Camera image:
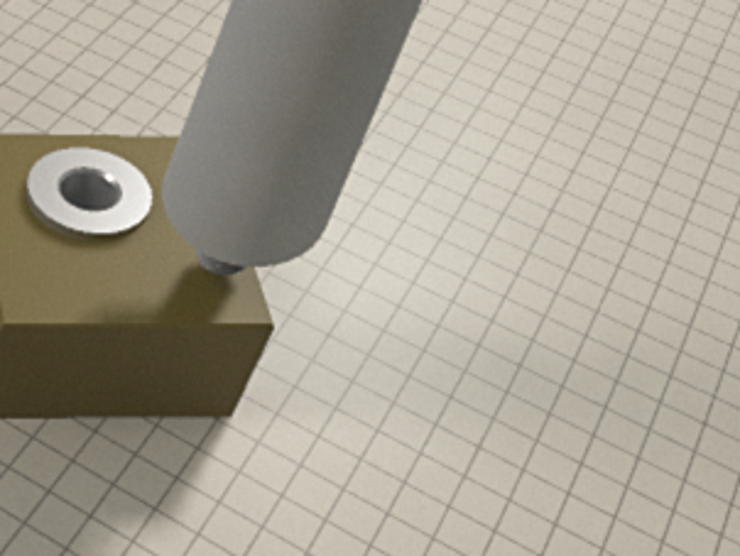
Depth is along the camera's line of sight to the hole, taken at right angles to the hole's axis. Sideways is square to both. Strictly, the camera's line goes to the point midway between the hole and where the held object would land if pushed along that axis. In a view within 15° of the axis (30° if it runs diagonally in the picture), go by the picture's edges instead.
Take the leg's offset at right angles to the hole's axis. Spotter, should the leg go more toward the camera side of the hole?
No
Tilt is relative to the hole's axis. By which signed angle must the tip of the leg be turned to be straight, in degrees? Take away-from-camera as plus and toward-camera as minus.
-12°
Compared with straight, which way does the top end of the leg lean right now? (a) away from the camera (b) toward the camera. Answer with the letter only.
b
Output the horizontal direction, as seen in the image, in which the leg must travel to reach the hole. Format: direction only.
left
